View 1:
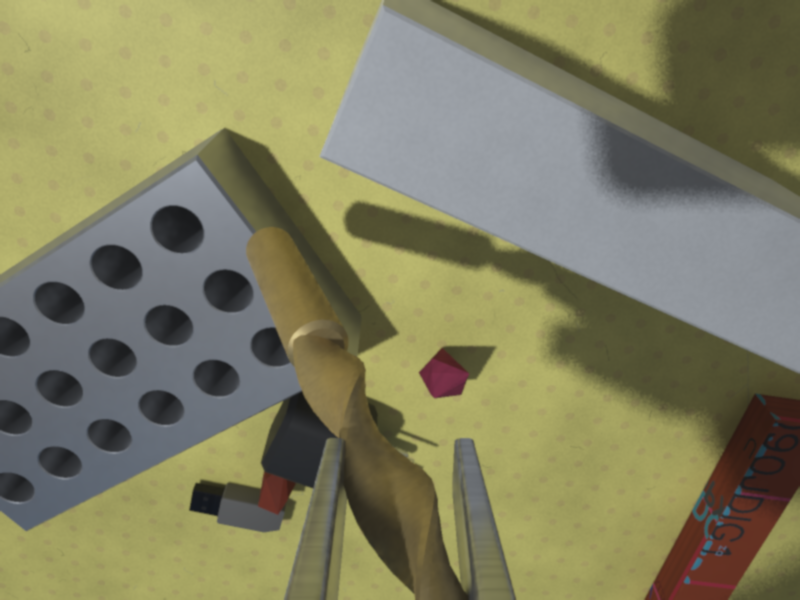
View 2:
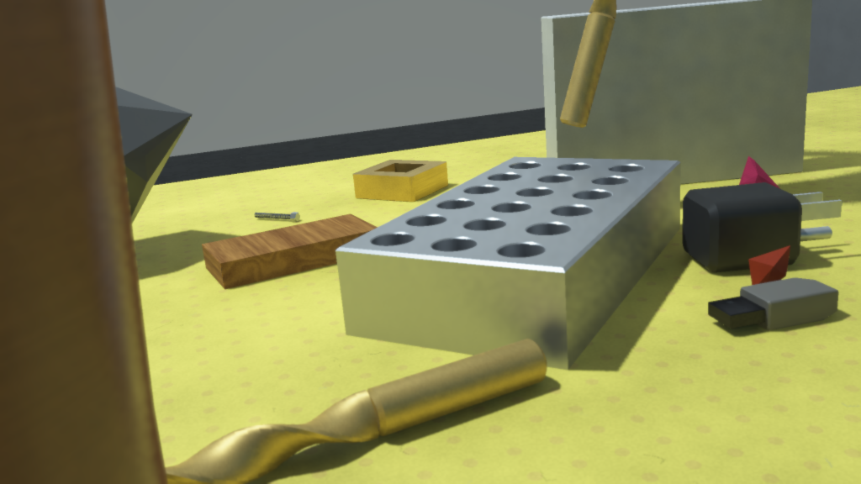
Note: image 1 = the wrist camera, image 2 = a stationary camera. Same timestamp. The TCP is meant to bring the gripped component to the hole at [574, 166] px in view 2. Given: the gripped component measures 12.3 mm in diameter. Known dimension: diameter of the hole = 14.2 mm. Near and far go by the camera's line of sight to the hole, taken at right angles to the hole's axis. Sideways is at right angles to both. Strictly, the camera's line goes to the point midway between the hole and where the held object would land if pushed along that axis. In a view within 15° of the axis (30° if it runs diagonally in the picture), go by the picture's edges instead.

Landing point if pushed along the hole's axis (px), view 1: (278, 227)
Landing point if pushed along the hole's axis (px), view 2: (573, 154)
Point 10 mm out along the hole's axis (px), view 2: (573, 143)
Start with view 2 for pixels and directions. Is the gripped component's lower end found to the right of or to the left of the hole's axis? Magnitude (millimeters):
0.3 mm left
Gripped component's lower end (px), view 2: (572, 125)
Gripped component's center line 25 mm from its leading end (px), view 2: (587, 70)
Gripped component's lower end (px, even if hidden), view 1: (269, 247)
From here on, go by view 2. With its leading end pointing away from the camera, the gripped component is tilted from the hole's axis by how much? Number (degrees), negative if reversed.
-13
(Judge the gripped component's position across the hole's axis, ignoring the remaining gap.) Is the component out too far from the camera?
Yes
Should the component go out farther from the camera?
No
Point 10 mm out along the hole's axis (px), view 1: (219, 309)
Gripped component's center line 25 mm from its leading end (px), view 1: (291, 291)
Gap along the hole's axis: 13.7 mm
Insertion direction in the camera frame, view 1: [0.00, -0.48, 0.88]
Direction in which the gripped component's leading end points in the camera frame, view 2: [-0.25, 0.96, 0.12]
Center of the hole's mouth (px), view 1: (228, 292)
